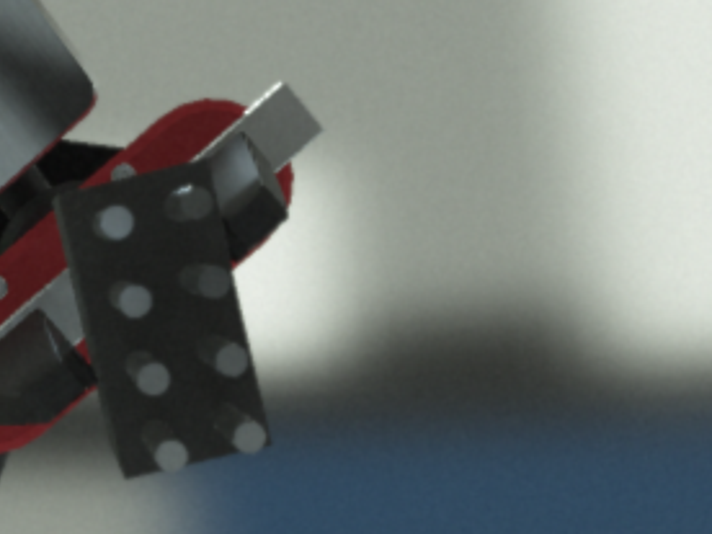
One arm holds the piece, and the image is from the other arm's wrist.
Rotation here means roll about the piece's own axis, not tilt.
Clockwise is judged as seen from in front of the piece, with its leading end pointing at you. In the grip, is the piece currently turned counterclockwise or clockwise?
Clockwise
